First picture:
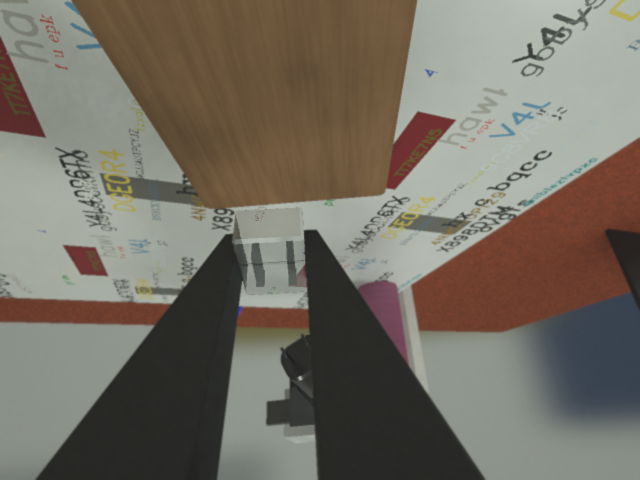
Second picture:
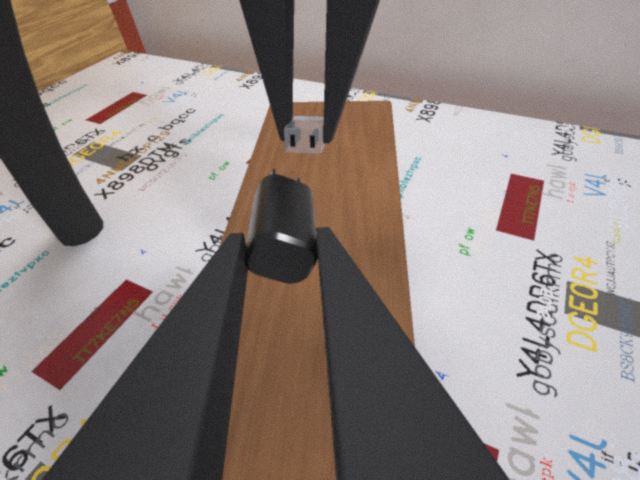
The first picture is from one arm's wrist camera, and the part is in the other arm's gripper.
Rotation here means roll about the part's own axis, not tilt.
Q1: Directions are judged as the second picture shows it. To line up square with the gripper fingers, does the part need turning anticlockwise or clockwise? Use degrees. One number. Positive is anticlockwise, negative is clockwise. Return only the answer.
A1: 27

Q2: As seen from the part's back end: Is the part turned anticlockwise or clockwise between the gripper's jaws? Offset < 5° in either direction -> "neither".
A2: clockwise

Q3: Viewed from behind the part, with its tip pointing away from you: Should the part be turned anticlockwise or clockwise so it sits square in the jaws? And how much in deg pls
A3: 27° anticlockwise
